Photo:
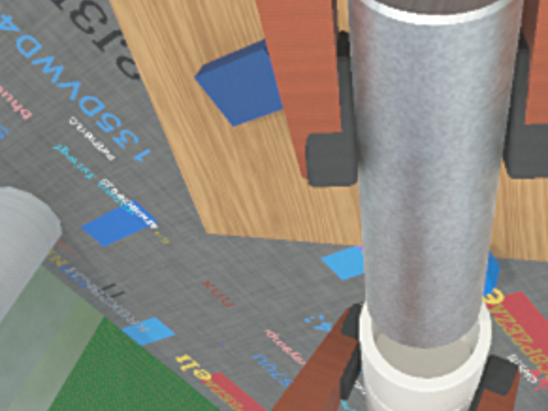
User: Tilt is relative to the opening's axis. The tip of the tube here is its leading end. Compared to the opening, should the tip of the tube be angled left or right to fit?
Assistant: Left.

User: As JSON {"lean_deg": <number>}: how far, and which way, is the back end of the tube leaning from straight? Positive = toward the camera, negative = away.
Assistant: {"lean_deg": -10}

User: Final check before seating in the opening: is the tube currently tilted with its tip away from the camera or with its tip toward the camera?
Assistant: It is tilted with its tip 10° toward the camera.

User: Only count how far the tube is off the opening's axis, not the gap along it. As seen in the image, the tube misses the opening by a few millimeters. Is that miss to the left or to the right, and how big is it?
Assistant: To the left, 0.9 mm

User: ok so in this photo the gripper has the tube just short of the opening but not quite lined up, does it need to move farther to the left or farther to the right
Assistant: farther to the right
